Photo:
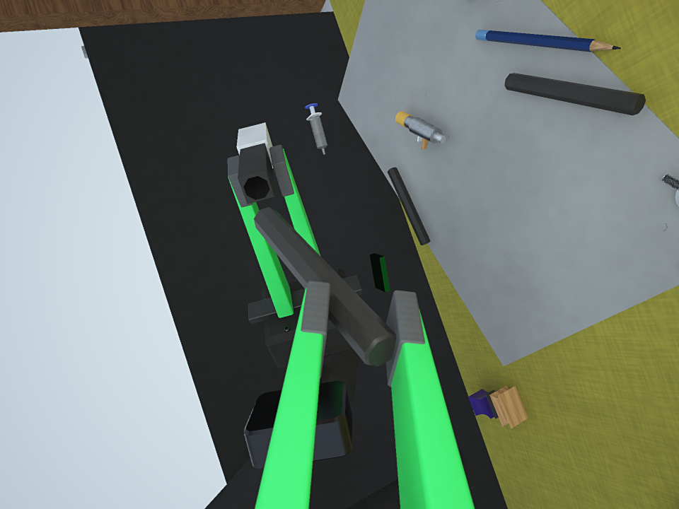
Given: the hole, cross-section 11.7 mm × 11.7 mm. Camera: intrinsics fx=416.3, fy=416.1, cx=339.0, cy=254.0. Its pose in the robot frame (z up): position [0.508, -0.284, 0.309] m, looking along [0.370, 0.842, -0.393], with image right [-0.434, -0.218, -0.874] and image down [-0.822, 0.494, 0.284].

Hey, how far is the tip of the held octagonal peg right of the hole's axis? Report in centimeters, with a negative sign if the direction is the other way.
0.37

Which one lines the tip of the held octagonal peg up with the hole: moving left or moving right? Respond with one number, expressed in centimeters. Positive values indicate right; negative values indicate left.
-0.37

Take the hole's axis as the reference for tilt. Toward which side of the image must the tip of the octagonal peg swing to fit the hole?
Right

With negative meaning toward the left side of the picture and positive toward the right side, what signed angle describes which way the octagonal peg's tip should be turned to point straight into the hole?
+19.0°

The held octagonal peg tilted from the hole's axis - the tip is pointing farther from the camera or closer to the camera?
Farther

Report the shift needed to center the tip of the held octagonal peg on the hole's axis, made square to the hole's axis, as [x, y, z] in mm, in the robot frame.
[3.5, -4.1, 3.0]

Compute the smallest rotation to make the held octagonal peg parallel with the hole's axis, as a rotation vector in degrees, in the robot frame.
[-10, 17, -1]

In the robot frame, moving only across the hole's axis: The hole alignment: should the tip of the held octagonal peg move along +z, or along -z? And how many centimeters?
0.30 cm +z

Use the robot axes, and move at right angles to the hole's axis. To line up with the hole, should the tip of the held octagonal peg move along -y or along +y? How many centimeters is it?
0.41 cm -y

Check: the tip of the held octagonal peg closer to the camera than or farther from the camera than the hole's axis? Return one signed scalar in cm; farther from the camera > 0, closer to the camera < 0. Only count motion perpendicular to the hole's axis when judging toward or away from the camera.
0.49

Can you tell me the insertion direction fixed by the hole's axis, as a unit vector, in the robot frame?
[0.82, 0.46, -0.33]

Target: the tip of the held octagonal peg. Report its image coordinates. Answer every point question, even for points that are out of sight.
(265, 218)

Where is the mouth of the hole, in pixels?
(256, 188)

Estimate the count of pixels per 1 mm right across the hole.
2.1

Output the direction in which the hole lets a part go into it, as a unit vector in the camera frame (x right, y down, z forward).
[-0.17, -0.54, 0.82]

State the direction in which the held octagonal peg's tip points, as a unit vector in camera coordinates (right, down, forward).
[-0.48, -0.46, 0.74]

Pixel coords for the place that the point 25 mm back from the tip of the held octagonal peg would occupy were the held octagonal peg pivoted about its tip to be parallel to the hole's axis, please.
(267, 248)

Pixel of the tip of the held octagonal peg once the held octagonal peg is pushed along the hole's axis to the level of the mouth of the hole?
(264, 197)
